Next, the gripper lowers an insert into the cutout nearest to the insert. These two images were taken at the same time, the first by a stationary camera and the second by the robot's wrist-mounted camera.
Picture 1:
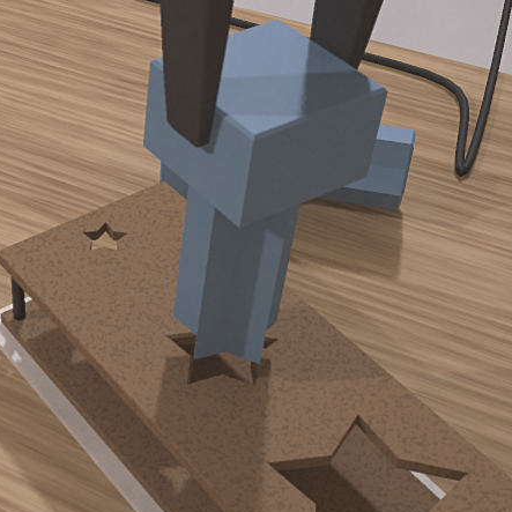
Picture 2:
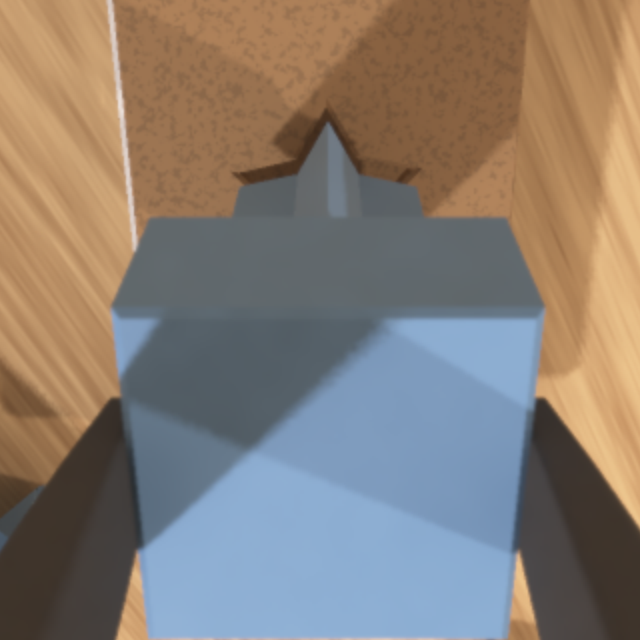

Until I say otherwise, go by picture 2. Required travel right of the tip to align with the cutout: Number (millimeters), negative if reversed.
0.1

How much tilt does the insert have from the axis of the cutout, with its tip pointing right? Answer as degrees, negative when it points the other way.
3

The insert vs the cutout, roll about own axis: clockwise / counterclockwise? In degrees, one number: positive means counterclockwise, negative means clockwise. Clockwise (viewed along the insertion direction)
0

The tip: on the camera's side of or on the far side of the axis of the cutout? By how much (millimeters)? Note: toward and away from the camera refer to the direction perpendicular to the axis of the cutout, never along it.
0.1 mm to the camera's side

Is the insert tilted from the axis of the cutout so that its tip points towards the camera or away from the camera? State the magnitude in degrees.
0 deg
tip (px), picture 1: x=224, y=333
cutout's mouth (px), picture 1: x=222, y=350
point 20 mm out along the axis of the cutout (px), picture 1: x=227, y=307
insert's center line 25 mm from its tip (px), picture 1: x=233, y=276
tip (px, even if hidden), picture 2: x=328, y=212
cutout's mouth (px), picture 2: x=326, y=200
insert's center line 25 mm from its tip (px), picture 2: x=328, y=259
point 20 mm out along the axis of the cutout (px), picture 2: x=331, y=233
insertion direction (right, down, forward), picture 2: [-0.04, -0.51, 0.86]
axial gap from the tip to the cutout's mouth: 8.1 mm
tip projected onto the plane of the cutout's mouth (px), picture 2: x=326, y=199
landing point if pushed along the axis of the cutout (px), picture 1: x=222, y=350
